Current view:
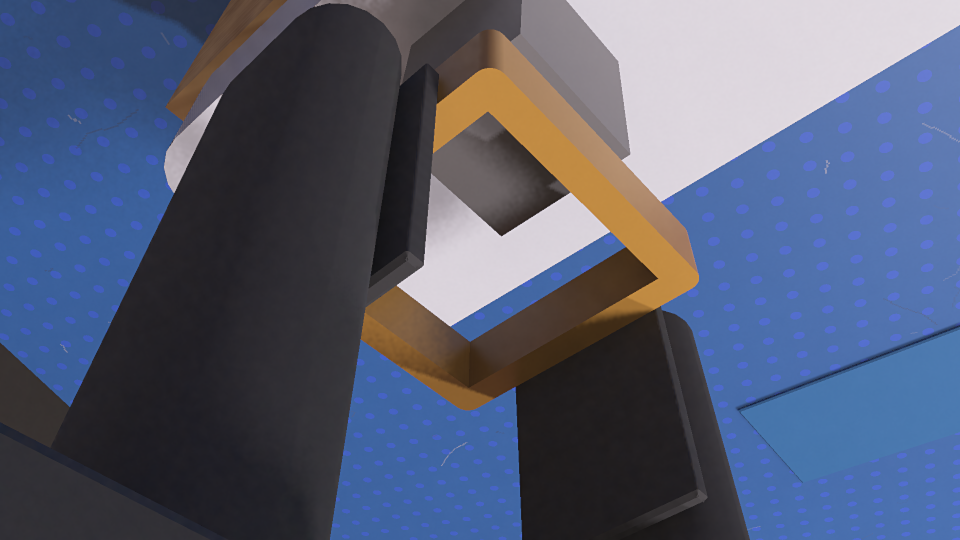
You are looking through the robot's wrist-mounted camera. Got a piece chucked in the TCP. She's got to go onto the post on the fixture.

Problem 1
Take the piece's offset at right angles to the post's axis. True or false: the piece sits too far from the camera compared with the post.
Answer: True

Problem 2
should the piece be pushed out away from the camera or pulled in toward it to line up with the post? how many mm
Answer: pulled in toward the camera, 3.3 mm

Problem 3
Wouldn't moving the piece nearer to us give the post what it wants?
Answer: Yes

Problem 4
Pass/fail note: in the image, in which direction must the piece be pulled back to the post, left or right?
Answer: Right

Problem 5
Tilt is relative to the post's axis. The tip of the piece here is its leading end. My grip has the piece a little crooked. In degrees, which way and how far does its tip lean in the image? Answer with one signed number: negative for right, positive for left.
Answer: 2°

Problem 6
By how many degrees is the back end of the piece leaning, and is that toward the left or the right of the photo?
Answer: 2°, toward the right.
